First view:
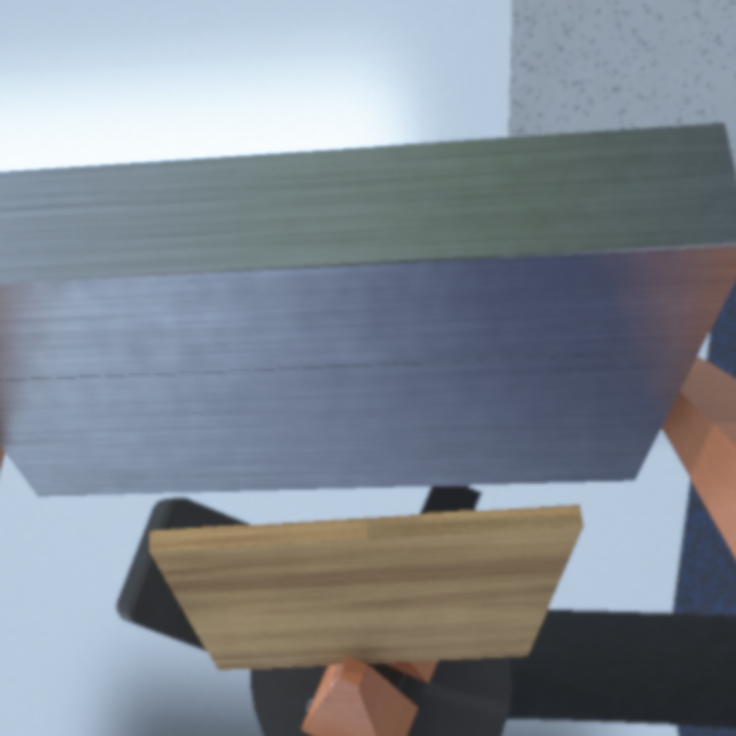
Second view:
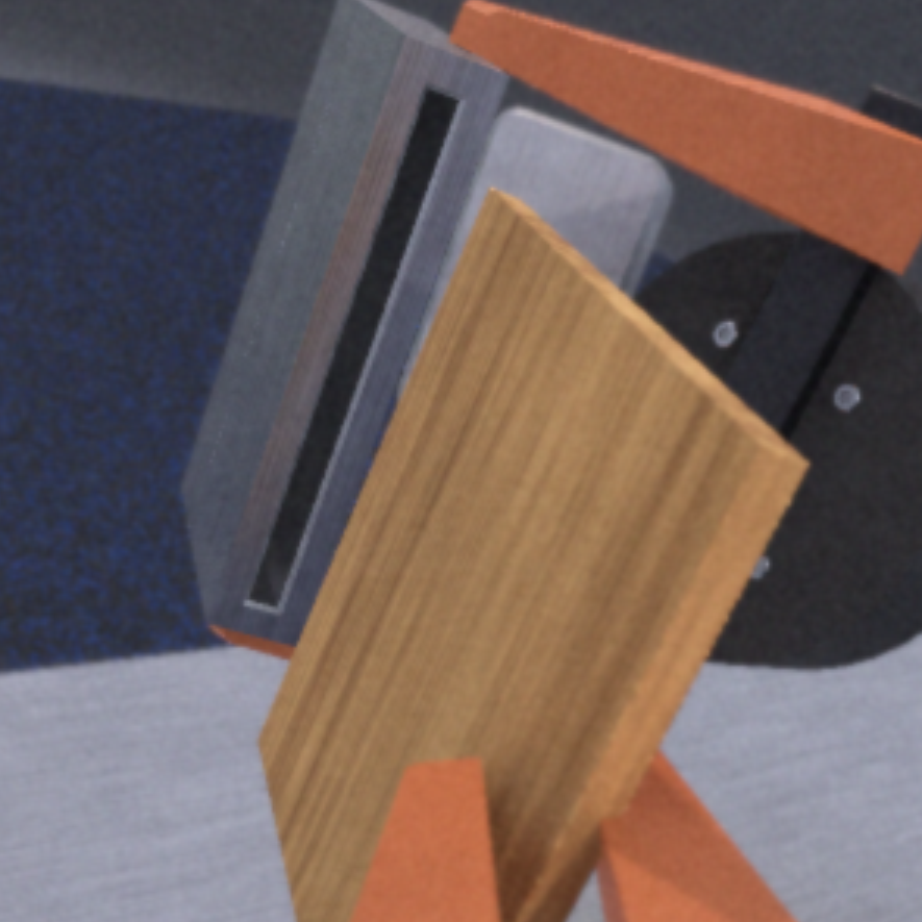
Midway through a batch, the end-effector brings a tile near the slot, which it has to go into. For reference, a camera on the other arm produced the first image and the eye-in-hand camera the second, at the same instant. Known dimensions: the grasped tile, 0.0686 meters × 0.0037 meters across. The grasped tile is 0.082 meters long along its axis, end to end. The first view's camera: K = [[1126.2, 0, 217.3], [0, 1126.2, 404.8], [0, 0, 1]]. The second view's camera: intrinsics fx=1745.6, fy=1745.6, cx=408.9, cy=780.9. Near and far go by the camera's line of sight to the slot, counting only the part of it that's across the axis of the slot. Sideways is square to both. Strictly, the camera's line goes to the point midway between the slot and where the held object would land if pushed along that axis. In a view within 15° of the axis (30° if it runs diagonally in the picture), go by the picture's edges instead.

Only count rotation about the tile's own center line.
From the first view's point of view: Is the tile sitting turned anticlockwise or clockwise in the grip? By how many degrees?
Anticlockwise, 28°
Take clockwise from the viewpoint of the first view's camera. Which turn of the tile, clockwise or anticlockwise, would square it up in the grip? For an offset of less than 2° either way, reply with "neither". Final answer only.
Clockwise
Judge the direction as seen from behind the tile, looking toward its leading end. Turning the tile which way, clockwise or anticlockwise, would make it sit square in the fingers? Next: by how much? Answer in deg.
Anticlockwise, 28°
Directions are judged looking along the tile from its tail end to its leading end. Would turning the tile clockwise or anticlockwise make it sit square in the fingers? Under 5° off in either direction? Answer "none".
Anticlockwise
